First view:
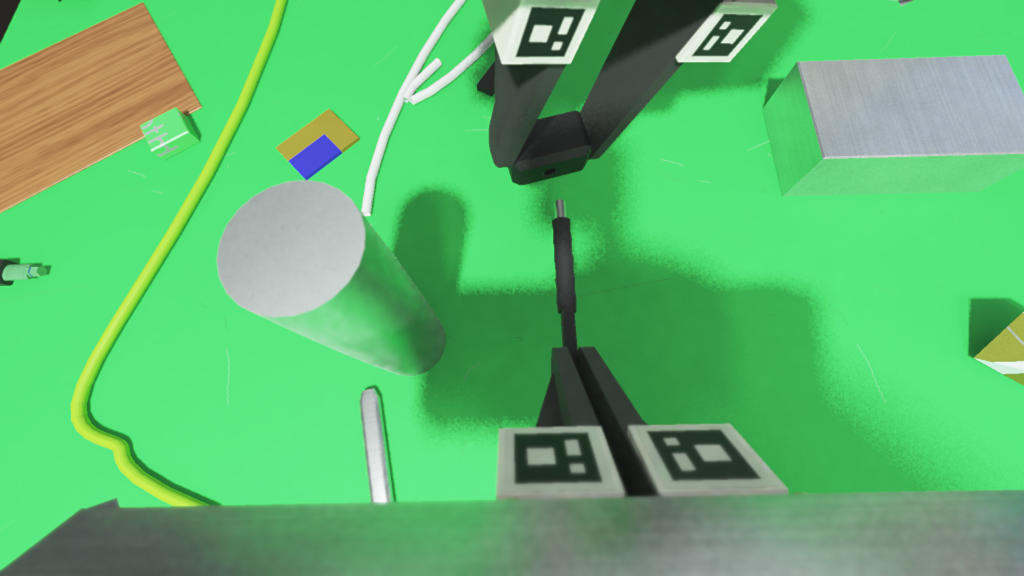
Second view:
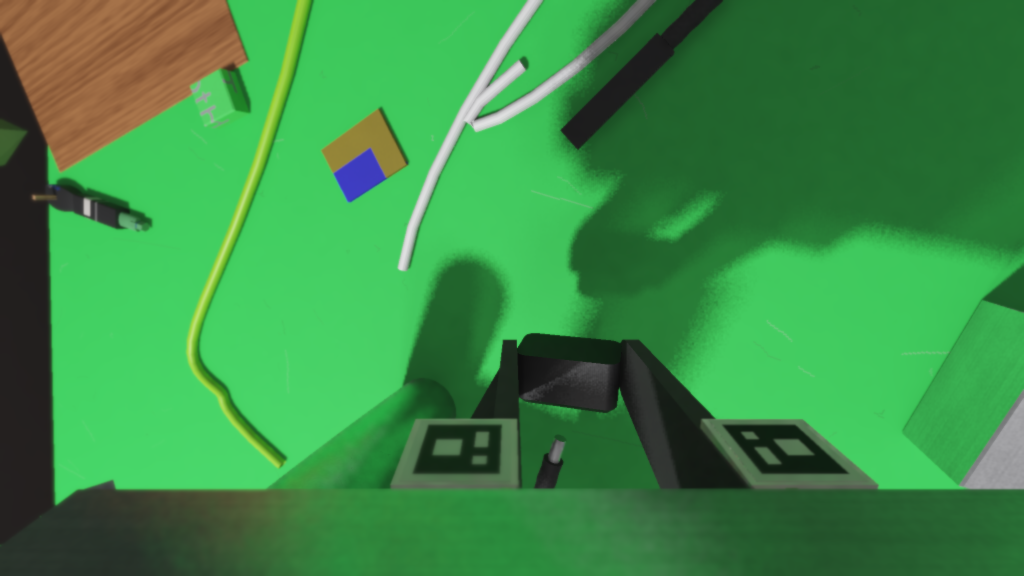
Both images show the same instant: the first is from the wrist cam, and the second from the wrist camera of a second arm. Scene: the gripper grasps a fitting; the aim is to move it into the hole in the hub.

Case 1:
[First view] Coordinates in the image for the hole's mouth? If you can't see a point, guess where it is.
(549, 172)

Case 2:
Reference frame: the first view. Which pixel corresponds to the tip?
(559, 202)

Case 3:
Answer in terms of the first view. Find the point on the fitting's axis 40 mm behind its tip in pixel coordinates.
(567, 314)

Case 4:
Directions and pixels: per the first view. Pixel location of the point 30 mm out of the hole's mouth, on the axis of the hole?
(575, 250)

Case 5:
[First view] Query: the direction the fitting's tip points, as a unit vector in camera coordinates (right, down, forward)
[-0.02, -0.93, 0.37]

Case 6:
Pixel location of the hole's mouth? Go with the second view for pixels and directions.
(564, 395)

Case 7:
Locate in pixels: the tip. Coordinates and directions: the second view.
(560, 438)

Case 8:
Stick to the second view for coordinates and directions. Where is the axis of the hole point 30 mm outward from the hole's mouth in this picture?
(562, 479)

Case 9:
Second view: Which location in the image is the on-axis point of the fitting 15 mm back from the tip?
(546, 480)

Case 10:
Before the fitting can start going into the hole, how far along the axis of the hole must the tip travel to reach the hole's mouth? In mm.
12.9 mm

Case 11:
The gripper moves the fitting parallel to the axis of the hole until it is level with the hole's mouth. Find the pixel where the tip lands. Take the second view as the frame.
(561, 400)

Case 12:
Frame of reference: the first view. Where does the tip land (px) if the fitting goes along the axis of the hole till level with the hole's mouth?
(549, 168)

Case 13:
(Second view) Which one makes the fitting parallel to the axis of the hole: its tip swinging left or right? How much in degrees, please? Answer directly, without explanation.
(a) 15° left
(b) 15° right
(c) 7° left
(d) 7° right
a

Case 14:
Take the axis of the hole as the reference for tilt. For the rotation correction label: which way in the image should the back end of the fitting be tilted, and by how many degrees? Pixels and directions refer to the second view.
Right, 15°

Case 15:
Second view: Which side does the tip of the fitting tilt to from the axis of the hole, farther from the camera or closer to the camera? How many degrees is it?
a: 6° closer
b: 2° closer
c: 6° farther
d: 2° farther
c

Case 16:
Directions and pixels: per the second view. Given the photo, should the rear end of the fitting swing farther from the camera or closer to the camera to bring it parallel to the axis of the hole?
Farther

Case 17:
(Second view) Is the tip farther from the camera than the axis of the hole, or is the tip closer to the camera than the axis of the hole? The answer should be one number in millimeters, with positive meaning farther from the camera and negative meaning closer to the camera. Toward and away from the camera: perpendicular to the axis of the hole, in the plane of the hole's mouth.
-2.5

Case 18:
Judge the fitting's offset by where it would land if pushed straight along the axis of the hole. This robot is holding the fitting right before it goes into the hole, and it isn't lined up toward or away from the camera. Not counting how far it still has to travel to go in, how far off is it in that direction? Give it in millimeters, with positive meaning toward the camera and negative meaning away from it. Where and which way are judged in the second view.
+2.5 mm
